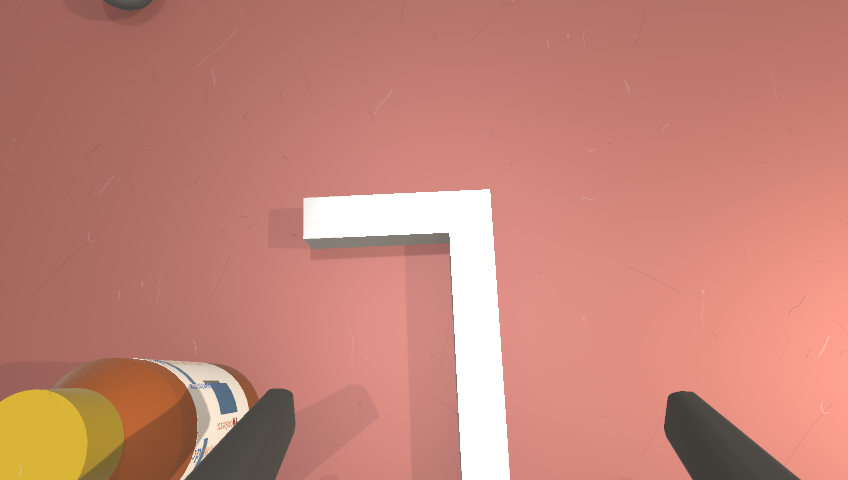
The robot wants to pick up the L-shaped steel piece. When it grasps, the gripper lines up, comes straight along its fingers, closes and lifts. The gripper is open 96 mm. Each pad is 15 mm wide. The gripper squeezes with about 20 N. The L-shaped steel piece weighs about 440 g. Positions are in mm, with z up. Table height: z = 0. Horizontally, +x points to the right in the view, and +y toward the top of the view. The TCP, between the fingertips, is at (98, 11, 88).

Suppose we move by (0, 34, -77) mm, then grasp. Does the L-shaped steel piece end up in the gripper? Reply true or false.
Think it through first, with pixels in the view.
Open fingertips: (345, 311) and (583, 312)
Their height above the table: 10 mm
Way in: clear.
The fingers overlap it by 14 mm from their tips.
Width at the pads: 17 mm
Once gripped, the pads press on it head-on.
Weight: about 440 g
Center of mass: (441, 292)
The pads can hold that.
Answer: true

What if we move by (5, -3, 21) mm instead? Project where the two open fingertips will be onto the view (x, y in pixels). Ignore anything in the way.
(291, 429) and (725, 432)

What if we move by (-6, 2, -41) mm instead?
(307, 396) and (599, 398)
